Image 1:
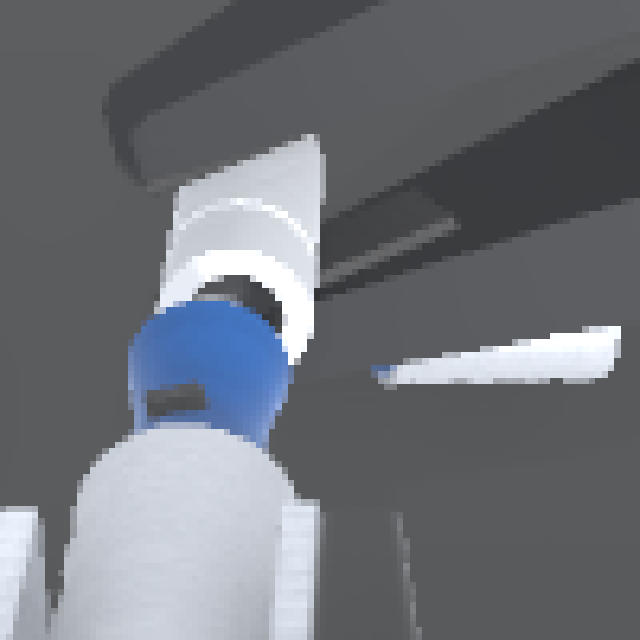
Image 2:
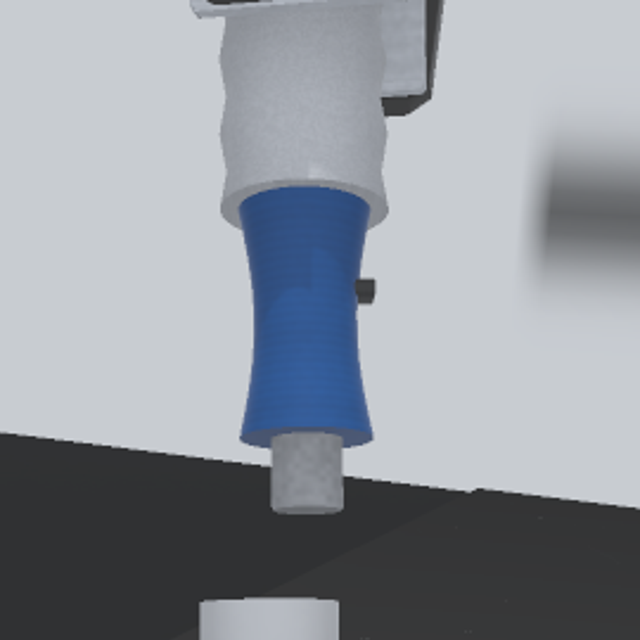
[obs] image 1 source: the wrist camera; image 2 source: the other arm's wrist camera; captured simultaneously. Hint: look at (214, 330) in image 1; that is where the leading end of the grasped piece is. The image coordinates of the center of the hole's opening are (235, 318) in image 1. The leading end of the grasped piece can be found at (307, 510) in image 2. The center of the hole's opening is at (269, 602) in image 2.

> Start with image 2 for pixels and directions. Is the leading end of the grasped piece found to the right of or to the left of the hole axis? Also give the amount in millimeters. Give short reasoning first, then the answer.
Tip at (307, 510), hole at (269, 602)
Gap along the axis ≈ 6.7 mm
Pushed straight in, it lands at (308, 601)
Its miss has a component of 39.1 px to the right
Scale that way ≈ 13.78 px/mm
Offset = 39.1 / 13.78 = 2.8 mm
=> right, 2.8 mm

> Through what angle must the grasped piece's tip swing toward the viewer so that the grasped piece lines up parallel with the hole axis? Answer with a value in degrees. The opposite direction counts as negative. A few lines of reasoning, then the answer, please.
Tip at (307, 510)
30 mm back along its center line: (303, 113)
If it were straight, that would be at (303, 113)
The difference has a component of 0.0 px away from the viewer
At about 5.95 px/mm, that's 0.0 / 5.95 = 0.0 mm
Its tail end leans asin(0.0 / 30) = 0° that way
=> 0
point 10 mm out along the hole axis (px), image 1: (225, 395)
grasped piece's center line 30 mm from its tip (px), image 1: (177, 599)
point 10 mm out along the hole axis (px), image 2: (268, 465)
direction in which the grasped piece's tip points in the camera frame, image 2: [0.01, 1.00, -0.08]
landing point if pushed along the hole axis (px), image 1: (220, 280)

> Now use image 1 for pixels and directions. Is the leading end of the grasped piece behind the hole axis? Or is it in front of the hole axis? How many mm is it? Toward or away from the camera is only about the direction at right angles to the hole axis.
in front, 2.6 mm

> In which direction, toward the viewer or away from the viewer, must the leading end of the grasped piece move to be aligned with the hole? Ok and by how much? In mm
away, 2.6 mm
